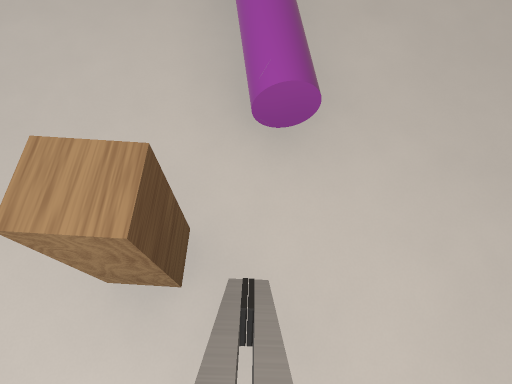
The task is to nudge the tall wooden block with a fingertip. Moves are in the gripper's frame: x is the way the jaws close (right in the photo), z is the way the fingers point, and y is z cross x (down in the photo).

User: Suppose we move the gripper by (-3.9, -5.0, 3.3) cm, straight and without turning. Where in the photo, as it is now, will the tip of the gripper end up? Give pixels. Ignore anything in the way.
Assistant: (157, 135)

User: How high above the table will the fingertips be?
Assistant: 2.0 cm

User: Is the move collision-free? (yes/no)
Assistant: no
